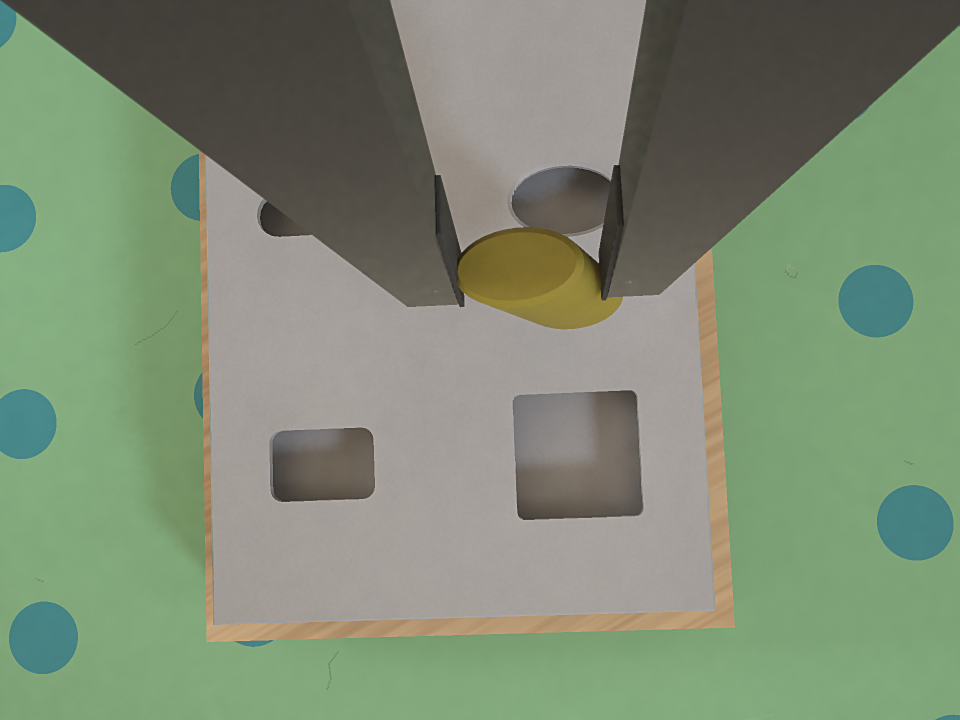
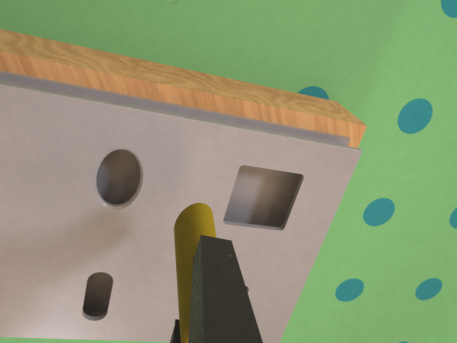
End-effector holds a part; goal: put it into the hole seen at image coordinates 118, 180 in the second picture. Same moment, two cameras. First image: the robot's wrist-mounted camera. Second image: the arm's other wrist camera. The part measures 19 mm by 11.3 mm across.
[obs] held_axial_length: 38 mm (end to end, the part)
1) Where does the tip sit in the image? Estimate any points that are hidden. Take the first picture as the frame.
(571, 298)

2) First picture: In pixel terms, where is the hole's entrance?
(565, 198)

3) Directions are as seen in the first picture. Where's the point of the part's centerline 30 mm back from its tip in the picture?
(530, 274)

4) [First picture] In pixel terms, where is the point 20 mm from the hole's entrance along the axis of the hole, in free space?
(568, 170)

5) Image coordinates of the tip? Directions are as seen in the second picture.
(193, 222)

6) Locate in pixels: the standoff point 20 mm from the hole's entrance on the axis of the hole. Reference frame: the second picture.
(116, 213)

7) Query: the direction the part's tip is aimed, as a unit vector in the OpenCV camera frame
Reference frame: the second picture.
[-0.14, -0.66, 0.74]

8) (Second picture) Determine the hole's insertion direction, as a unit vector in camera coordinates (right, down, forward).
[-0.19, -0.47, 0.86]

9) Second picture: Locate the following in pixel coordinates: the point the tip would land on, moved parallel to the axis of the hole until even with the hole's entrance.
(186, 190)

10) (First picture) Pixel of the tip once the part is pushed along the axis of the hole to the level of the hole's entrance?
(567, 311)

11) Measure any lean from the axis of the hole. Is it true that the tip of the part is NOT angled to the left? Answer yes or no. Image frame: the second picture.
yes

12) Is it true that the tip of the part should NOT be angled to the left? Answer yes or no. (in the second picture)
no

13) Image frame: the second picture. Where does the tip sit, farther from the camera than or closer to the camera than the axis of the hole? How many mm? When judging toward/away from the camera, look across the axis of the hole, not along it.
farther, 6 mm

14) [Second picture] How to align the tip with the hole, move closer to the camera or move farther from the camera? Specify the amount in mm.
closer, 6 mm

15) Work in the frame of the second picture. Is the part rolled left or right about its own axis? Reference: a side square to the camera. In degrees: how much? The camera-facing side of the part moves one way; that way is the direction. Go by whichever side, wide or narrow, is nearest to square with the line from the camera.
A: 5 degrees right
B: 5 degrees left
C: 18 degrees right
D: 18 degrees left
C

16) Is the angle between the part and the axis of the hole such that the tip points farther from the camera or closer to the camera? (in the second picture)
closer

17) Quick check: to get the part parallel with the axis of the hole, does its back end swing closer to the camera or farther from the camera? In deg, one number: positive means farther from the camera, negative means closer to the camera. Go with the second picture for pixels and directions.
-13

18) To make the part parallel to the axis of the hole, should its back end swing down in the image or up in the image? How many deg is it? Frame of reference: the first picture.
up, 1 degree
